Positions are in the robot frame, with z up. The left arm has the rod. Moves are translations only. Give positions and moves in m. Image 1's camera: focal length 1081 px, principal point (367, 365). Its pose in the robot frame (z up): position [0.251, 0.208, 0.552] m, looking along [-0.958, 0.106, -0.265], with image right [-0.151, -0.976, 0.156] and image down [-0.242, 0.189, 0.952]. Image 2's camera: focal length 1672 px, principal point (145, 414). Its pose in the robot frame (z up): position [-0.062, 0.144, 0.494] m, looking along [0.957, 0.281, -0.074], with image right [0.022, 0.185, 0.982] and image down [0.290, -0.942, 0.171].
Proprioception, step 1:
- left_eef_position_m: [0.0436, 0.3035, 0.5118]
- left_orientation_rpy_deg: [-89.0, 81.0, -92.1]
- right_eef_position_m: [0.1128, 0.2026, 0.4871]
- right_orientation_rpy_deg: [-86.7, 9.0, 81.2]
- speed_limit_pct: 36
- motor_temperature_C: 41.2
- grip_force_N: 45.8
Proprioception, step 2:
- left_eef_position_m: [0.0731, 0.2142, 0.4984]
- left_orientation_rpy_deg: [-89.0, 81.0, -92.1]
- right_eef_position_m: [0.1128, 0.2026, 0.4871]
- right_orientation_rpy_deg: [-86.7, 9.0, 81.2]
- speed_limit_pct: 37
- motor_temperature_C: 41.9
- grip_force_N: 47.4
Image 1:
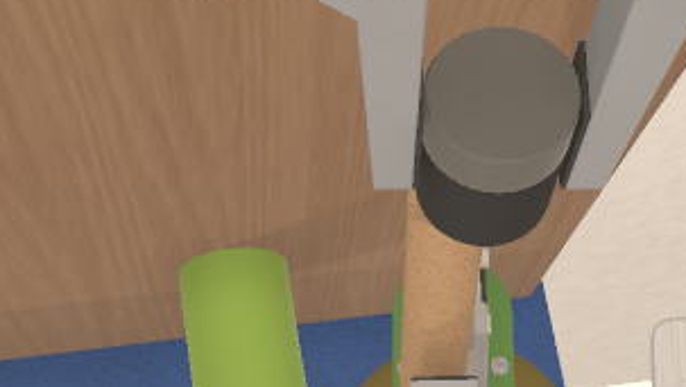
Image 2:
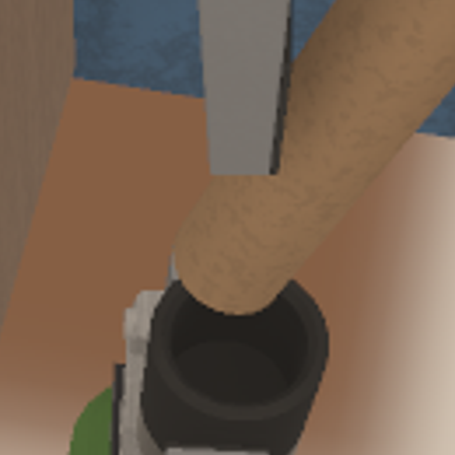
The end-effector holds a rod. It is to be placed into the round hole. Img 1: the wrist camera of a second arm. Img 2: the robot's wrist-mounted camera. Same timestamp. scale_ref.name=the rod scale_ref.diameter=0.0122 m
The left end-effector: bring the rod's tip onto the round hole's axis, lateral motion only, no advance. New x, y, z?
[0.0726, 0.2103, 0.5013]
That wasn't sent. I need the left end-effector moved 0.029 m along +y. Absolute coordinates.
[0.0731, 0.2432, 0.4984]
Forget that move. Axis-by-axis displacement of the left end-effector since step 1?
[0.0295, -0.0893, -0.0134]
